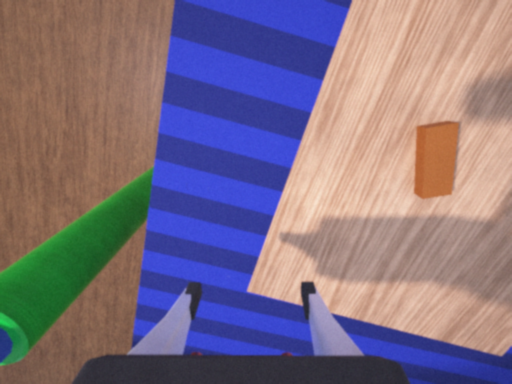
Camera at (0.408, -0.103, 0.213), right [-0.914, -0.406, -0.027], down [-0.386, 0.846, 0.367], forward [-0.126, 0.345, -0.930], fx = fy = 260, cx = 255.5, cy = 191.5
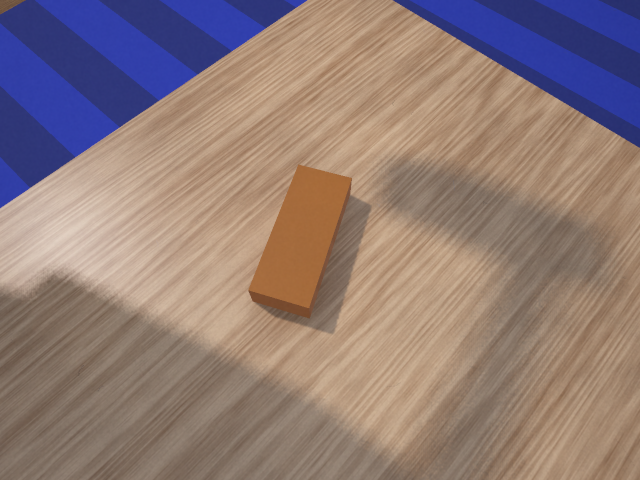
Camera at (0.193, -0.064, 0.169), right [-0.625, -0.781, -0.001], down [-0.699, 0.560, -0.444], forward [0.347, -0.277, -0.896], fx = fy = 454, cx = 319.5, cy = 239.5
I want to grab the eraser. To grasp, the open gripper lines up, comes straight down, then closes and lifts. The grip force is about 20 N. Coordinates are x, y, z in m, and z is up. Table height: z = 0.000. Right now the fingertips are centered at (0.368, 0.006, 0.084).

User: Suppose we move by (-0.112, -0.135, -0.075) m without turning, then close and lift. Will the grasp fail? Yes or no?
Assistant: No

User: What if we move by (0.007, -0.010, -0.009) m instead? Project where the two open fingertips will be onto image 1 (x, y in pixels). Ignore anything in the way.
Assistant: (200, 263) and (296, 262)

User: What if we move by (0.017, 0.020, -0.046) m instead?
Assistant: (186, 258) and (262, 258)

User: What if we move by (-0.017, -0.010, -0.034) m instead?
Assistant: (237, 254) and (321, 253)

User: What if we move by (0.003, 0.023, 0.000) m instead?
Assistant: (185, 311) and (279, 311)

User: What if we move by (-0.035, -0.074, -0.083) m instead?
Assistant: (291, 169) and (365, 167)

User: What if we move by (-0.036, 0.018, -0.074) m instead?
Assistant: (248, 258) and (314, 258)

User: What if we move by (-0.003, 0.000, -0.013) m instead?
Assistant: (210, 276) and (302, 275)
